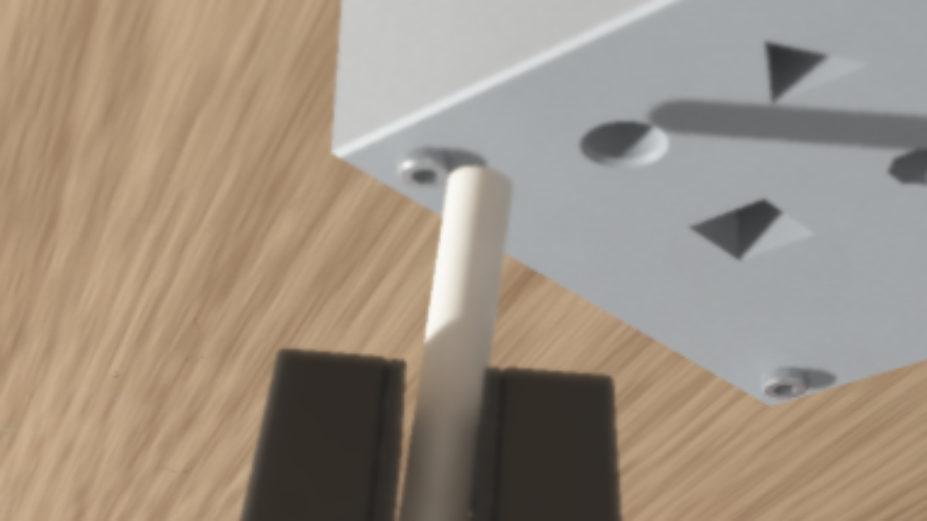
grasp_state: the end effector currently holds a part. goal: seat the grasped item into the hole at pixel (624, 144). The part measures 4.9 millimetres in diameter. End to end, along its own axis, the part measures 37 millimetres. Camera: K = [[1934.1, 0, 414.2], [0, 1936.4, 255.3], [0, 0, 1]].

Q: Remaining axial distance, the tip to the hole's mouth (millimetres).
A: 7.3 mm
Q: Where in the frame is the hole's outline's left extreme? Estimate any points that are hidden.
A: [586, 144]
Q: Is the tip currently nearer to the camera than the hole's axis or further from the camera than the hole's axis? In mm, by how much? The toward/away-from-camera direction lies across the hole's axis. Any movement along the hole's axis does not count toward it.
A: nearer, 6.1 mm
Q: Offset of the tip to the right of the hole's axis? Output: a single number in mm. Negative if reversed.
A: -11.1
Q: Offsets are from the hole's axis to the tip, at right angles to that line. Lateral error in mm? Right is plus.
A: -11.1 mm
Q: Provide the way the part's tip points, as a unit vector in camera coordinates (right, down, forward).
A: [0.14, -0.87, 0.48]
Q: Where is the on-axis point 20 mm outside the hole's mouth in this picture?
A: [627, 372]
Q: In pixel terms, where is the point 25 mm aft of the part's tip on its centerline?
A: [437, 489]
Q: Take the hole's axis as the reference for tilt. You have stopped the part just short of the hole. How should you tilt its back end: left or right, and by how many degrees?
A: Right, 6°
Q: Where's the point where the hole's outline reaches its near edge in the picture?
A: [625, 124]
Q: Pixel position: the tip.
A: [481, 183]
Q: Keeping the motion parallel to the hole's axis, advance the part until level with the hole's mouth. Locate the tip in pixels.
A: [483, 102]
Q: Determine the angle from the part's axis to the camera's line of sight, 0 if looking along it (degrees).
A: 59°
